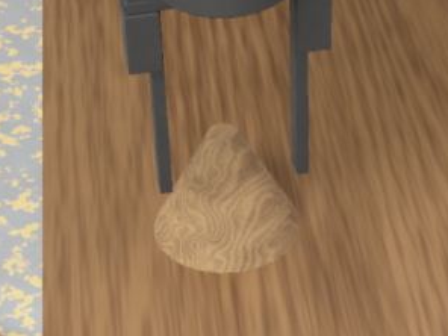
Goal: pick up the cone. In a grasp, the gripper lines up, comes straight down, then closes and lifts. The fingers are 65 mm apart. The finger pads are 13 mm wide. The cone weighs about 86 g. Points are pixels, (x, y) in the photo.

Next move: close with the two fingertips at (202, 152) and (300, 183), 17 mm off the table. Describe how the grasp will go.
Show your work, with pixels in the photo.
Way in: clear.
The fingers overlap it by 10 mm from their tips.
They only catch its edge, so the first finger pushes it aside.
Answer: A finger catches its edge, and pushes it aside.
